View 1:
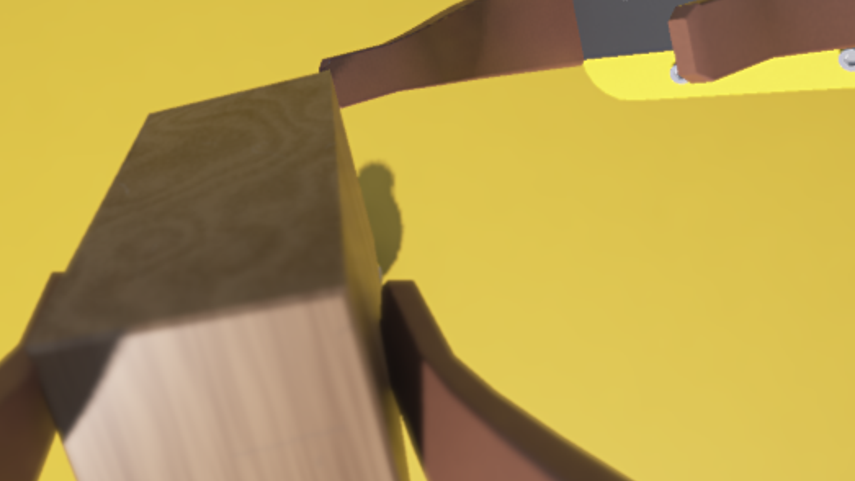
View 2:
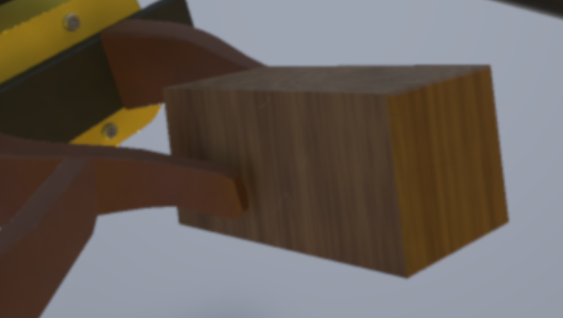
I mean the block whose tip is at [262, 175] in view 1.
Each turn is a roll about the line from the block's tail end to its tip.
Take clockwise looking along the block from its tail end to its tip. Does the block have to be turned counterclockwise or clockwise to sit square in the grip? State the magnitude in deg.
clockwise, 17.1 deg
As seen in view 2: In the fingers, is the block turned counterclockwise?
no
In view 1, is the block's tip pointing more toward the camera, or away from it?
away
